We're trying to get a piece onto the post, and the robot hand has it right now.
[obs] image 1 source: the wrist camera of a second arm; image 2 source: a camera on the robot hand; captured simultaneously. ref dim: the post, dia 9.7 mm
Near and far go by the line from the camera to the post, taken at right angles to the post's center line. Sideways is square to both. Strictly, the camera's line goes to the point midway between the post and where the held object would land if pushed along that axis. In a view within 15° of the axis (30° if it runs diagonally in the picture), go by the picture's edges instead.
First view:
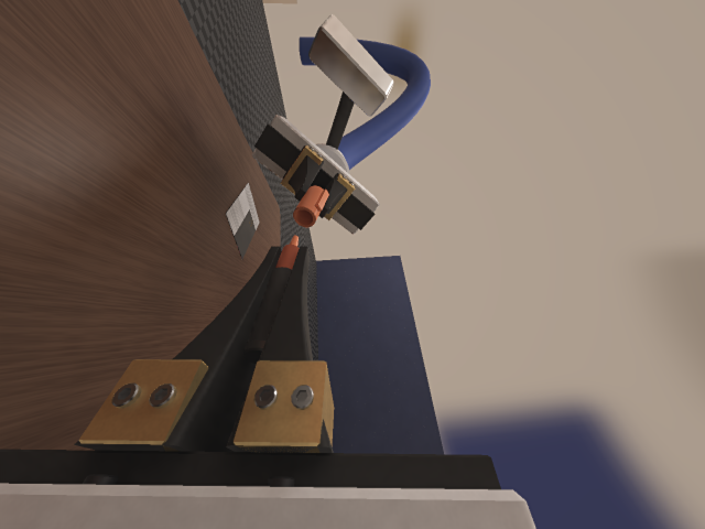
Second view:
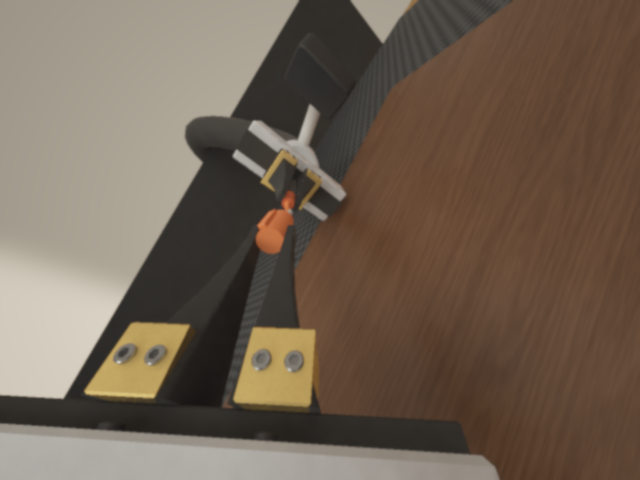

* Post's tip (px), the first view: (295, 237)
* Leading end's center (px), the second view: (282, 220)
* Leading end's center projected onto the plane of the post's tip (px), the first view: (298, 239)
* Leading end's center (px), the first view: (304, 217)

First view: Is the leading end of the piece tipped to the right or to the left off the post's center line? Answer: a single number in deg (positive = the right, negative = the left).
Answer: -7.8

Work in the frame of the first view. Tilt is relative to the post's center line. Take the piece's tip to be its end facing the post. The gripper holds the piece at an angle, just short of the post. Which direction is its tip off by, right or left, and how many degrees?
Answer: Left, 7.8 degrees
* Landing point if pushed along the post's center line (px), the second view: (284, 208)
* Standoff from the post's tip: 20.1 mm

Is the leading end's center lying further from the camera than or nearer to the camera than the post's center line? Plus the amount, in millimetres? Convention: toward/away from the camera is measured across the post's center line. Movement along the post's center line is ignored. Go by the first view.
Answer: 0.4 mm further
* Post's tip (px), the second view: (287, 208)
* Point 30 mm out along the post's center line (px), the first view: (304, 207)
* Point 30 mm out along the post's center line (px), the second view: (283, 227)
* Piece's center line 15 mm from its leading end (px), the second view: (276, 230)
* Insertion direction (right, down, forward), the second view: [-0.07, -0.48, 0.88]
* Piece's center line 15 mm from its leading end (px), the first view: (311, 205)
